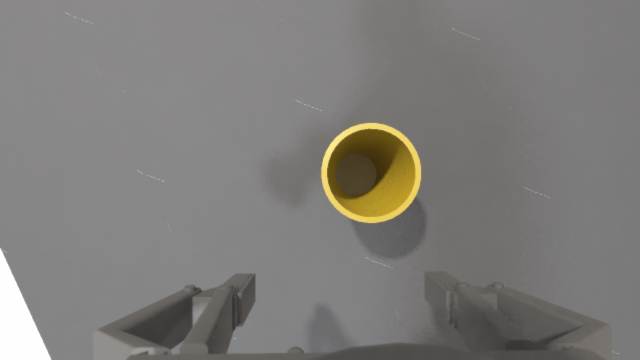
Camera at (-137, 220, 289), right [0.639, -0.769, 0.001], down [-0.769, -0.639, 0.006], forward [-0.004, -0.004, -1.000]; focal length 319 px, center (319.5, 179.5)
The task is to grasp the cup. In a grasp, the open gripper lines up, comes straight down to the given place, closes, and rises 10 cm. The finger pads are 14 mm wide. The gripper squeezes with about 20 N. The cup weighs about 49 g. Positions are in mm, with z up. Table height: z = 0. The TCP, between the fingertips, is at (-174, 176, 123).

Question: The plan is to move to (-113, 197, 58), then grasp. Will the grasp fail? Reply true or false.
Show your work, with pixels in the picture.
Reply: Open fingertips: (304, 174) and (426, 172)
Their height above the table: 58 mm
Way in: clear.
The fingers overlap it by 32 mm from their tips.
Width at the pads: 61 mm
Once gripped, the pads press on it about 5° from head-on.
Weight: about 49 g
Center of mass: (361, 173), 2 mm horizontally from the middle of where it's gripped
The pads can hold that.
Answer: false

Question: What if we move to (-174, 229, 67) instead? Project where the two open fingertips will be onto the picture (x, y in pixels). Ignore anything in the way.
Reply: (212, 211) and (339, 209)

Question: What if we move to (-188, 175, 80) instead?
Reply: (256, 282) and (390, 280)

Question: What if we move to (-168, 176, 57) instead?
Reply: (278, 250) and (399, 249)

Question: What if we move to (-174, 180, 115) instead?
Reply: (252, 277) and (413, 275)

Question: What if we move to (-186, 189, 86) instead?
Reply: (238, 269) and (376, 267)

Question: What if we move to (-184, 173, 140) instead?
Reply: (238, 320) and (426, 317)

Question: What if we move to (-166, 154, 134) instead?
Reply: (295, 310) and (475, 309)
